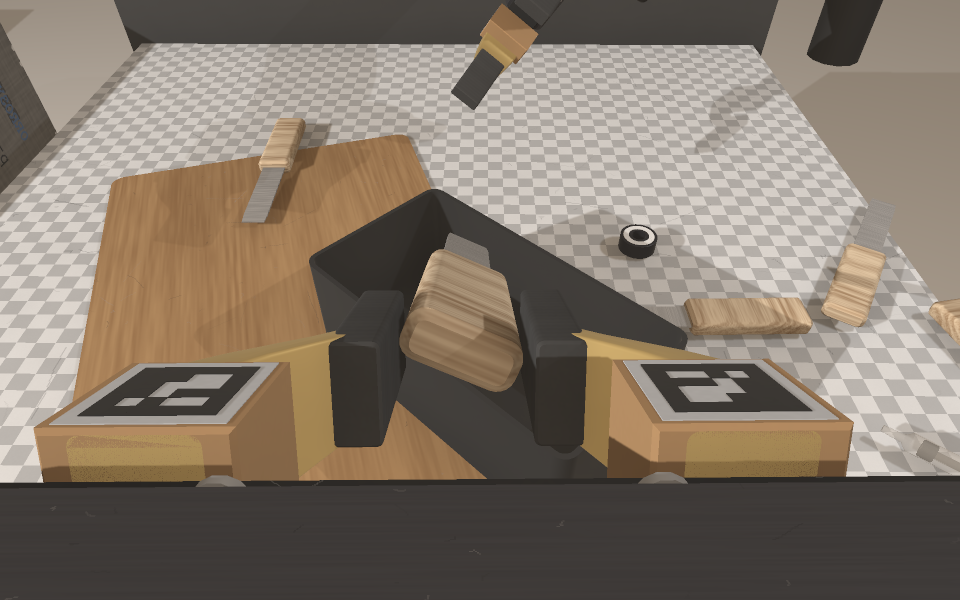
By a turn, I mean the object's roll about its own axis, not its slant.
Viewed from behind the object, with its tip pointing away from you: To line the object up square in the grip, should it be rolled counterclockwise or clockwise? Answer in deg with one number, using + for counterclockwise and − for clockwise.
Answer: 24
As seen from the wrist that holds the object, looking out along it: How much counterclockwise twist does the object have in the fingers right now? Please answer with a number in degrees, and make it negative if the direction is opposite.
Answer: -24
